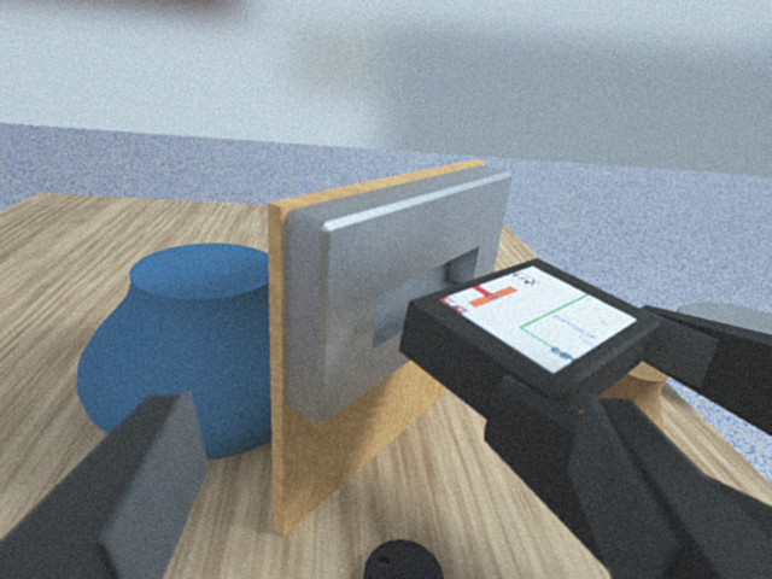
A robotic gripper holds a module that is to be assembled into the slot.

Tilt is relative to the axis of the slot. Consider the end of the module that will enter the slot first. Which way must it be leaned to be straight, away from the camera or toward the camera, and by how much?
Toward the camera, 7°

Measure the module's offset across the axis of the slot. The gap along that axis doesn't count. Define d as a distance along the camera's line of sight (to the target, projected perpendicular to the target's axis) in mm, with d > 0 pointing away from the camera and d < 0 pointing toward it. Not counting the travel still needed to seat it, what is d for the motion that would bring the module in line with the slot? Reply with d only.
5.3

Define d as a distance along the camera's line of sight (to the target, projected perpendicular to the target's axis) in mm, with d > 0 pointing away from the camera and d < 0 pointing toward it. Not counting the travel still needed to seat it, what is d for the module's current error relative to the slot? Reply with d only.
-5.3

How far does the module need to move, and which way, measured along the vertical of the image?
3.1 mm toward the bottom

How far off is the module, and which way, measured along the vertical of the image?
3.1 mm toward the top

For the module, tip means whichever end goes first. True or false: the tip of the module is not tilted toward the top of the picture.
False
